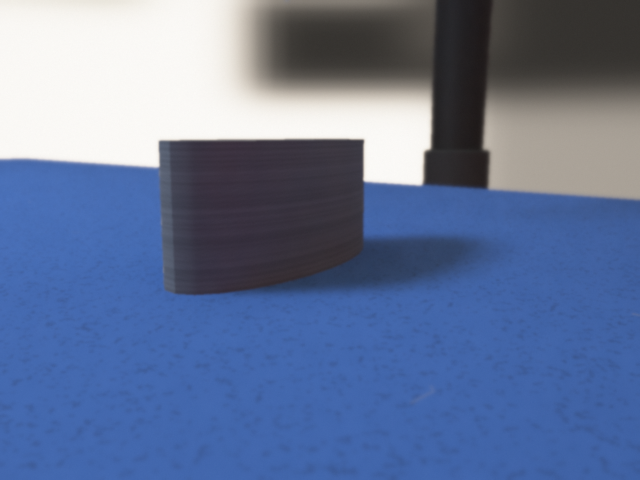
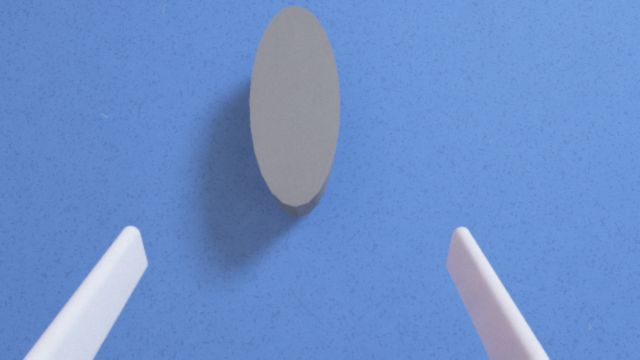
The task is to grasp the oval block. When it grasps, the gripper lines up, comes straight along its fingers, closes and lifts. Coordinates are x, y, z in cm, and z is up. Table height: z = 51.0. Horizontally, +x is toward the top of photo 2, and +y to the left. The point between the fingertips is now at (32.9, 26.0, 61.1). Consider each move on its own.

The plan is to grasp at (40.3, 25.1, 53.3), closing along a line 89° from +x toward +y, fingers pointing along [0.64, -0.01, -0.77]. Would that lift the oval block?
Yes

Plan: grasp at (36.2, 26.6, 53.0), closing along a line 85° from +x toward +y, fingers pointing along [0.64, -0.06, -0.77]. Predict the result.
It's held firmly, and lifts cleanly.

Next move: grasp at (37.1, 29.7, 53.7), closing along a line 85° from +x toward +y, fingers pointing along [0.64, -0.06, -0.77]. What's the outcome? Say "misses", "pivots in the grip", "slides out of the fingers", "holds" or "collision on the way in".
collision on the way in

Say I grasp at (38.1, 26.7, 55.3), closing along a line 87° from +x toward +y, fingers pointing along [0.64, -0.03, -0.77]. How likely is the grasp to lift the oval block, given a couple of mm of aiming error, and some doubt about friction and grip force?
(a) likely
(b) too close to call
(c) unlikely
b

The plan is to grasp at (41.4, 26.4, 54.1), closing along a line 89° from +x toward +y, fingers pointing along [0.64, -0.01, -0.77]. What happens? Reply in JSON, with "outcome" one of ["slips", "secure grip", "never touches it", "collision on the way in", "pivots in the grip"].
{"outcome": "secure grip"}

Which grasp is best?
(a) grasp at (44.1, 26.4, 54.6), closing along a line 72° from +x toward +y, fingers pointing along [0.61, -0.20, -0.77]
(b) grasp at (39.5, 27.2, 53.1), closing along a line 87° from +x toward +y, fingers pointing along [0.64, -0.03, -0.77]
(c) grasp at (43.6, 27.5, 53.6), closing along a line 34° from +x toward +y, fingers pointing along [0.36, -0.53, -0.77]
(b)

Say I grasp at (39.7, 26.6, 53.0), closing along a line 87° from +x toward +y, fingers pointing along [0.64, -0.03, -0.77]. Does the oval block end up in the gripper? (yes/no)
yes

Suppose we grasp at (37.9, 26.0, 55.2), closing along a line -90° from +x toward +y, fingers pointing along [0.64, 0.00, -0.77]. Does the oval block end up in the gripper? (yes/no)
no

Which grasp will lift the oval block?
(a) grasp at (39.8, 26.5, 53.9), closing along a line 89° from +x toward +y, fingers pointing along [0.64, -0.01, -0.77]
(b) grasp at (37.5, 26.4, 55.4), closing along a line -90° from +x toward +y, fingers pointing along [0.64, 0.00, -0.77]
(a)
